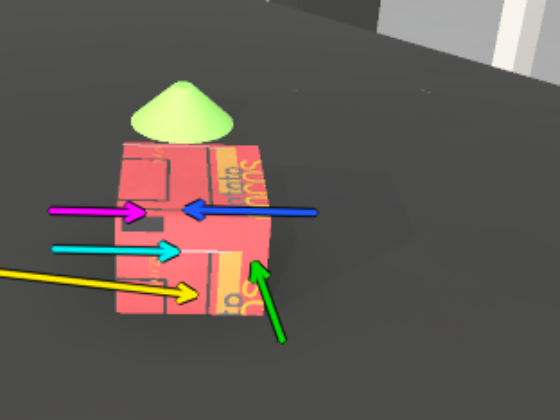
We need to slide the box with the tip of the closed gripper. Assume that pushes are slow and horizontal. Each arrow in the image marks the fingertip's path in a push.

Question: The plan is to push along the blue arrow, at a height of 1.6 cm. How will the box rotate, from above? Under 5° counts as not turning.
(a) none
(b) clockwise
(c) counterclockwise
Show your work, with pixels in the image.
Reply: The push goes from (314, 212) to (187, 209).
In the image, it goes mostly left.
The center of mass is at (190, 225). Projected to the push's height, it's at (189, 238).
The push's line passes above the center of mass.
Pushing left, above the center of mass, turns it counterclockwise.
Answer: c
